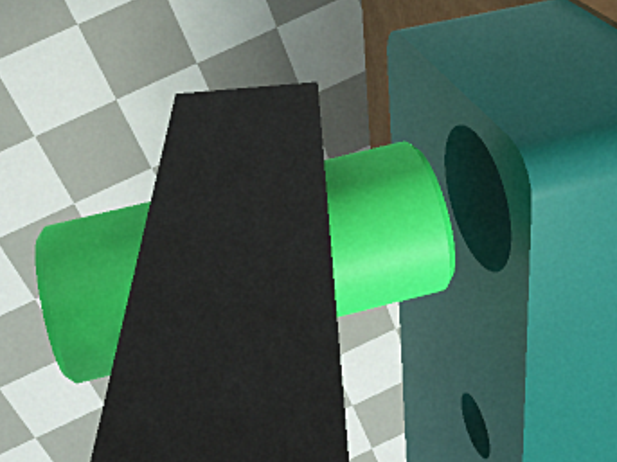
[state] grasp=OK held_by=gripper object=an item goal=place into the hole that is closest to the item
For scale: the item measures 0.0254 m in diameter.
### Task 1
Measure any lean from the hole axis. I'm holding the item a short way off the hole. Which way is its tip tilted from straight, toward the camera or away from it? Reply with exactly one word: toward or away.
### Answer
toward
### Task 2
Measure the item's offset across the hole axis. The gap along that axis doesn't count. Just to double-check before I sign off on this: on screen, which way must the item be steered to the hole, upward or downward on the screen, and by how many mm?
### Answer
Upward, 0.7 mm
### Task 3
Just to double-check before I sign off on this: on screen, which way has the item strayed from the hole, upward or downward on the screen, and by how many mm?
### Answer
Downward, 0.7 mm
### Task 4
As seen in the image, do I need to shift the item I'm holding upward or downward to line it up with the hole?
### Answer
upward
